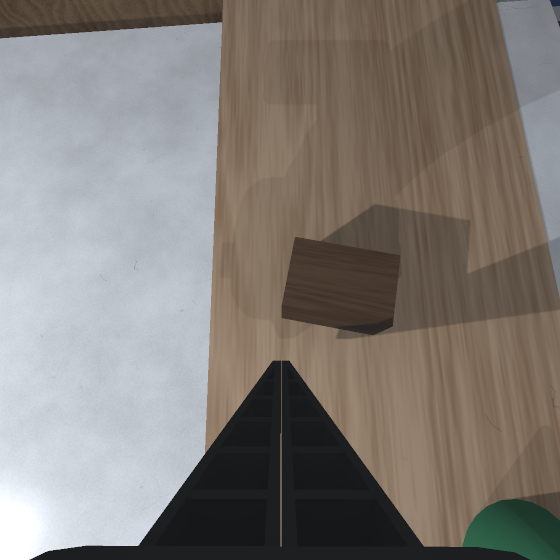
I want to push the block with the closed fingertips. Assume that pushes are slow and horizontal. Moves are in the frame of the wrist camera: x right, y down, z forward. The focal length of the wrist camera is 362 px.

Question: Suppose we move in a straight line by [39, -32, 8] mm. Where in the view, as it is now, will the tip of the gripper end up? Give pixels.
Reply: [358, 299]

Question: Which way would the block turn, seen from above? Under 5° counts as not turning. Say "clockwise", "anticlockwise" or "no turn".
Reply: anticlockwise
